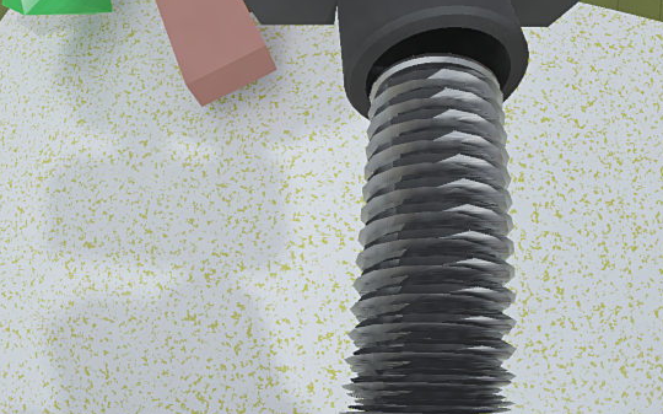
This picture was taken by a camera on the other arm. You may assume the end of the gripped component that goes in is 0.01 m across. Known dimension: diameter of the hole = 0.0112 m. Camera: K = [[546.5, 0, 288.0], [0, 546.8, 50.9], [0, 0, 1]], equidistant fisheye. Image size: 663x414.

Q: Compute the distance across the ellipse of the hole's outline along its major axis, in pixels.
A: 147

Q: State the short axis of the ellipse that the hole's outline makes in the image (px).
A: 93

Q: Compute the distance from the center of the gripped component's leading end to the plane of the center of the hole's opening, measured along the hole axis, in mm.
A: 1

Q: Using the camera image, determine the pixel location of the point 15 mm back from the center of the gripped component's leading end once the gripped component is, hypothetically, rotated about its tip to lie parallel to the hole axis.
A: x=472, y=287

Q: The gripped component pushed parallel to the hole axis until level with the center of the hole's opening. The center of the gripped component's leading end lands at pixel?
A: x=433, y=84

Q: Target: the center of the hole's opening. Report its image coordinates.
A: x=439, y=80

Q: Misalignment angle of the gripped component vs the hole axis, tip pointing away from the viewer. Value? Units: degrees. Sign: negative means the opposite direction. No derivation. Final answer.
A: 0

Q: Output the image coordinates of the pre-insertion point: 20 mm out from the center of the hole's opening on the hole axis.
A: x=489, y=351

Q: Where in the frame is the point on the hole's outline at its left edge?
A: x=367, y=97

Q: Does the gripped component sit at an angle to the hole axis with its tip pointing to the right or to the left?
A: right

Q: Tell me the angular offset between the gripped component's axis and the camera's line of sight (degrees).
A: 53

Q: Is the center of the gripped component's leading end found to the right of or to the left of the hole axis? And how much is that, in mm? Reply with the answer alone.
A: 0 mm

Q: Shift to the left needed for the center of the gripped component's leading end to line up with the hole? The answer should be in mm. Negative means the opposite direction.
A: 0

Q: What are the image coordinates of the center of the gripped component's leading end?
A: x=435, y=92
